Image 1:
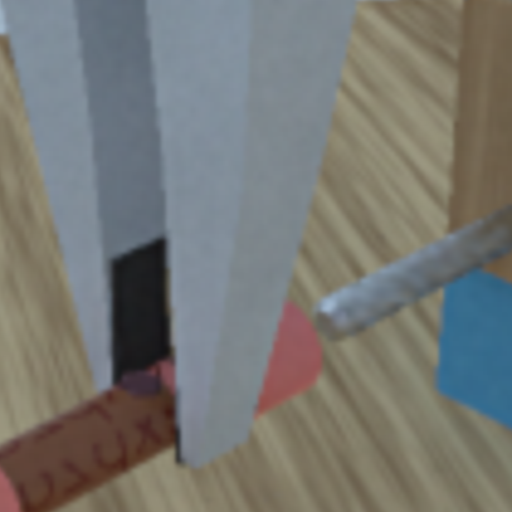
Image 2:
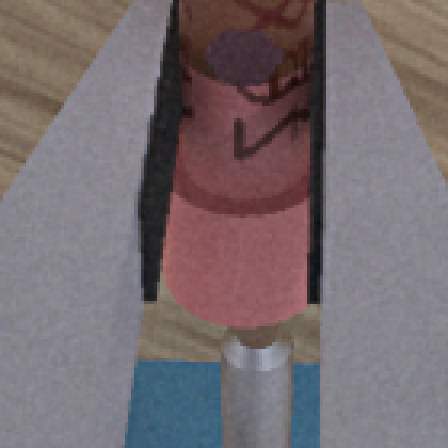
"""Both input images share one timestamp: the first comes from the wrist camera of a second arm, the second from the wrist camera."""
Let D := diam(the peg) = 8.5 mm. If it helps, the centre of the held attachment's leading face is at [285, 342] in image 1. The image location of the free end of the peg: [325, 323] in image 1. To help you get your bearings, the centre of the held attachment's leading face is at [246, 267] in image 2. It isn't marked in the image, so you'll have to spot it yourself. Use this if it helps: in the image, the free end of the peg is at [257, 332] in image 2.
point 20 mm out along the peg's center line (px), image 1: [247, 364]
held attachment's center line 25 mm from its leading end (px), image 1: [181, 396]
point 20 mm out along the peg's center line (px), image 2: [258, 201]
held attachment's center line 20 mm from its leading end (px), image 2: [246, 126]
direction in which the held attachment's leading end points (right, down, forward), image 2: [-0.04, 0.87, 0.49]
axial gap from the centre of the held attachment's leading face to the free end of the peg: 11.8 mm
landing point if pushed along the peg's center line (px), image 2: [246, 342]
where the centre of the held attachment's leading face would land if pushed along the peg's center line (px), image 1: [330, 318]

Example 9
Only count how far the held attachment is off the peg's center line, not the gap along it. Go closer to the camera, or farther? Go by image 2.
Farther.

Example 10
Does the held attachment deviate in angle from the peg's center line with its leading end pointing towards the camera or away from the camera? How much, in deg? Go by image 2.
0°

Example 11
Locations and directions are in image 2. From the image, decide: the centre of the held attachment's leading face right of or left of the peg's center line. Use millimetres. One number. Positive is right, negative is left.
-1.3
